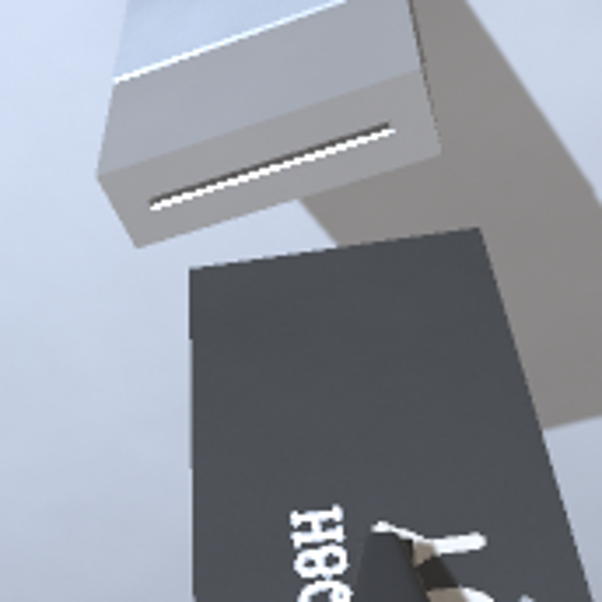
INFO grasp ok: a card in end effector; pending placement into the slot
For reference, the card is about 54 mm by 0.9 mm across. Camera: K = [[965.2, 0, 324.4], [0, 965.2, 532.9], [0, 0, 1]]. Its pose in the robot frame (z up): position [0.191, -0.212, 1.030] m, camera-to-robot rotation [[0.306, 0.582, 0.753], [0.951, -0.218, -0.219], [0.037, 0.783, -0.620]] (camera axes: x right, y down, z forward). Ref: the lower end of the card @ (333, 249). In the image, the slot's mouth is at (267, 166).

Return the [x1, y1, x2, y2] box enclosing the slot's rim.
[154, 125, 386, 205]
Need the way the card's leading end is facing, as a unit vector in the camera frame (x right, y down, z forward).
[-0.09, -0.80, 0.59]
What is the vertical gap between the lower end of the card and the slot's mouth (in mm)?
40.1
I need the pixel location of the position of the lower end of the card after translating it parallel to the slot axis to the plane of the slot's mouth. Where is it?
(325, 134)
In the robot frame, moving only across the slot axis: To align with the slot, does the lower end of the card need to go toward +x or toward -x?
+x
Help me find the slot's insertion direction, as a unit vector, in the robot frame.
[0.00, 0.00, -1.00]
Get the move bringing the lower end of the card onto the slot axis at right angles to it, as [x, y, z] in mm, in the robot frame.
[2.9, -14.2, 0.0]
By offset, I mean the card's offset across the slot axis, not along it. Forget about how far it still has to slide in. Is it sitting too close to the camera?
Yes
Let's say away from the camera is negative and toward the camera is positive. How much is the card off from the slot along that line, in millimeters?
+7.0 mm
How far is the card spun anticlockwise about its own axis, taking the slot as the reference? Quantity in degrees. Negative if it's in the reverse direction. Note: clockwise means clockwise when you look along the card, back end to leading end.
-12
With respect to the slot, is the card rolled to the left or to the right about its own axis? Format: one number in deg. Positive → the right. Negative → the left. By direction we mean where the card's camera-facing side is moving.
12
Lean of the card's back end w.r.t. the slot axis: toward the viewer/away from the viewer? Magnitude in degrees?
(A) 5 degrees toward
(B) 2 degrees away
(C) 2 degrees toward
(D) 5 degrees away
B
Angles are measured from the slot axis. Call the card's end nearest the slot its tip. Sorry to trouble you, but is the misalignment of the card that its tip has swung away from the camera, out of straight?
No
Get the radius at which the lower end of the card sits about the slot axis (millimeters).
14.5
